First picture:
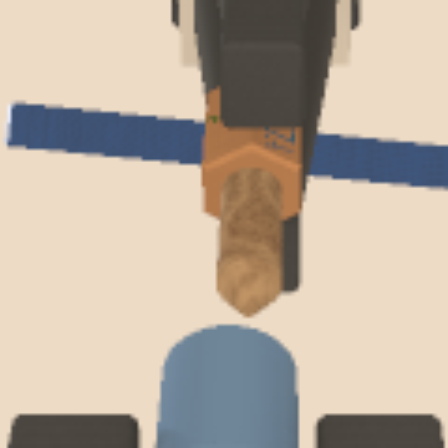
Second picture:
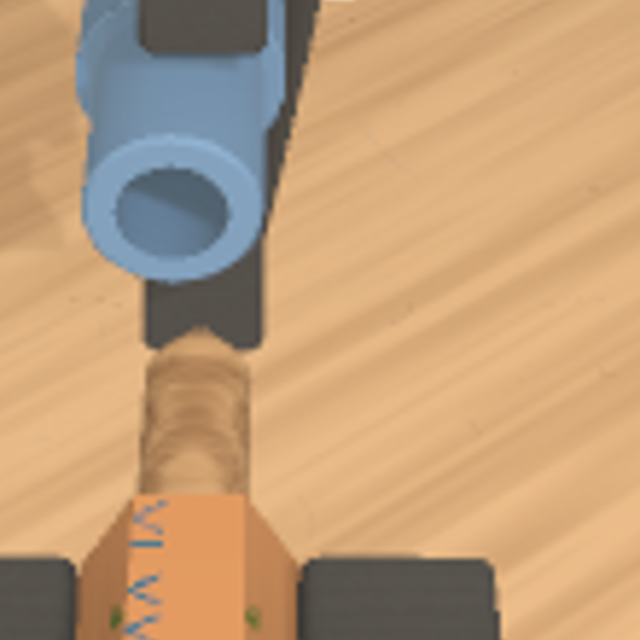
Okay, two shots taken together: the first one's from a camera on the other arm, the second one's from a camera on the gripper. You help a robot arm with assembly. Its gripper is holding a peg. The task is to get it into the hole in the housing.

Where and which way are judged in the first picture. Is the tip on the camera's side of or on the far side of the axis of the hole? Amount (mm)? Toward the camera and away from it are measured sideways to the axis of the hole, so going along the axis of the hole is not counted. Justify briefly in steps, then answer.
The first picture: tip at (248, 311), hole at (229, 373)
The second picture: tip at (200, 337), hole at (171, 213)
Let g be the gap along the axis, d the offset away from the first picture's camera, and s the offset to the right in the first picture
s ≈ 1.5 mm
In the first picture it looks 5.9 mm out along the axis: 0.69 g - 0.73 d + 0.01 s = 5.9
In the second picture it looks 2.2 mm across the axis (right is positive): 1.0 d + 0.09 s = 2.2
Solving: g = 10.7 mm, d = 2.1 mm
So: 2.1 mm to the far side
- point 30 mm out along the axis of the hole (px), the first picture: (237, 173)
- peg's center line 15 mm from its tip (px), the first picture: (251, 214)
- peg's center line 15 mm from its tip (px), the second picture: (192, 508)
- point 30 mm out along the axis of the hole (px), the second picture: (151, 542)
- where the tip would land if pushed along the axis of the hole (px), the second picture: (204, 231)
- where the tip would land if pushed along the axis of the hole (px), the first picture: (246, 390)
